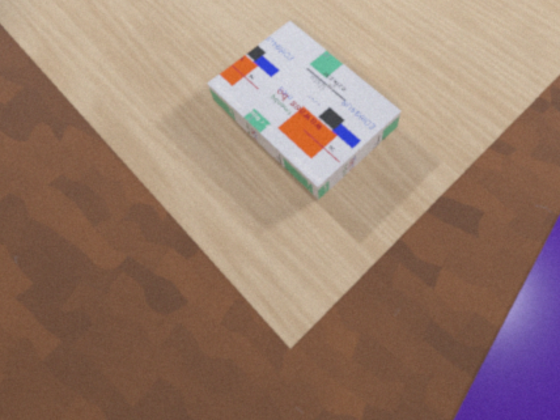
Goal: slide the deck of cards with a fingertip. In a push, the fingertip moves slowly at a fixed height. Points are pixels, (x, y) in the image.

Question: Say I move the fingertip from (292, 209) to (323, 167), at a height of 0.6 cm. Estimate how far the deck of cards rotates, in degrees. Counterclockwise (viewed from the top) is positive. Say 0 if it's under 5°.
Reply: 20
